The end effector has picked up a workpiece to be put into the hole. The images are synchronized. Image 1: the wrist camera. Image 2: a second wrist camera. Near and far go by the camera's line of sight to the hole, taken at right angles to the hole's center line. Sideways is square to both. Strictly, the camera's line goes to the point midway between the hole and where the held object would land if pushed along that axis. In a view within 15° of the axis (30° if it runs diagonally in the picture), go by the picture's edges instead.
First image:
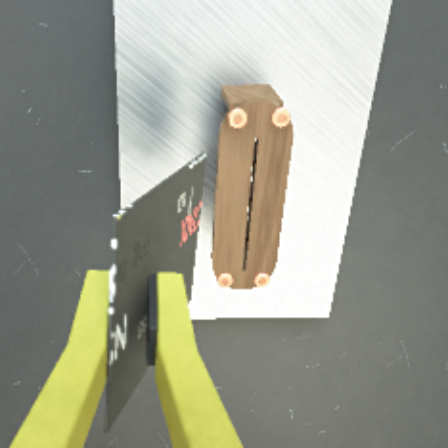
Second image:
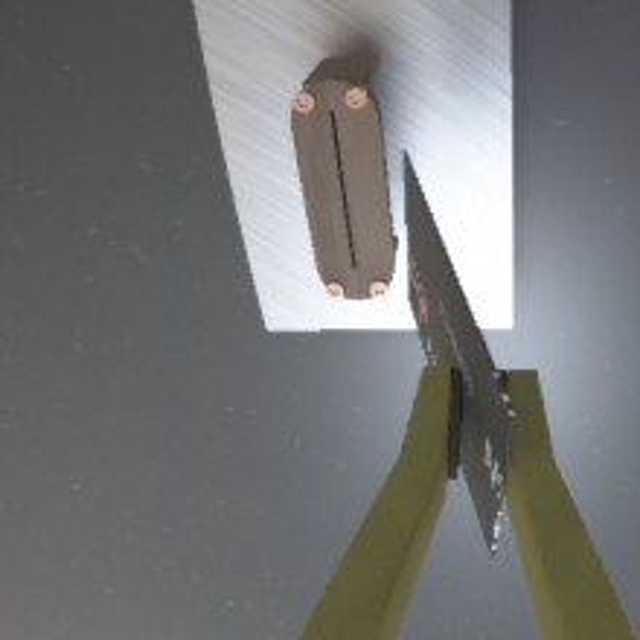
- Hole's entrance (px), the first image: (249, 209)
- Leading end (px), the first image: (197, 229)
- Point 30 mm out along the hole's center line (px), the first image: (263, 245)
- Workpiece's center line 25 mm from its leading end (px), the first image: (179, 251)
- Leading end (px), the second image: (406, 232)
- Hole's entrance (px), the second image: (343, 193)
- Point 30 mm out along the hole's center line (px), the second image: (322, 243)
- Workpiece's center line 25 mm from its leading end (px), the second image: (427, 292)
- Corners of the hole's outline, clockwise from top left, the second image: (330, 113), (334, 113), (356, 265), (352, 265)
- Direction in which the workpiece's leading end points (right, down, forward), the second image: [-0.28, -0.77, 0.58]
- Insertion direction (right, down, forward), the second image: [0.04, -0.69, 0.72]
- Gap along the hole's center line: 21.6 mm
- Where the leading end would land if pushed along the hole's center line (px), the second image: (414, 197)
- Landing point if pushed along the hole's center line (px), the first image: (193, 204)
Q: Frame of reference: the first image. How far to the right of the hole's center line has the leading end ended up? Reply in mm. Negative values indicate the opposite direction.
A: -19.9
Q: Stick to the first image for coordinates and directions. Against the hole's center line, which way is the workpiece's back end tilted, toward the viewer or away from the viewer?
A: Toward
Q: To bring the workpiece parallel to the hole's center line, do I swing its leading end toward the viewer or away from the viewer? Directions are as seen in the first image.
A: Toward
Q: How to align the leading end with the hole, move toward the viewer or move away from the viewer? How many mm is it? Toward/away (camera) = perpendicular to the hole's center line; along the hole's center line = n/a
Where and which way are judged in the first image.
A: 8.7 mm away
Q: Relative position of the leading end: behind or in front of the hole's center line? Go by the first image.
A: In front
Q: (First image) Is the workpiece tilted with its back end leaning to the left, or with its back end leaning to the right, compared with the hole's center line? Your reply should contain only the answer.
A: Left
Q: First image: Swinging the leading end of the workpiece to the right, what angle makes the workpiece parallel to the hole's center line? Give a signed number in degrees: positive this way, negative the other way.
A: -14
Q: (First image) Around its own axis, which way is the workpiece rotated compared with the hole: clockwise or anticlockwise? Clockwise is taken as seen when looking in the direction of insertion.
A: Clockwise
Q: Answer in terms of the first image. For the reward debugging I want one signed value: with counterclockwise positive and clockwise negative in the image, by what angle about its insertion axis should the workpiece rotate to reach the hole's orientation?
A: 3°
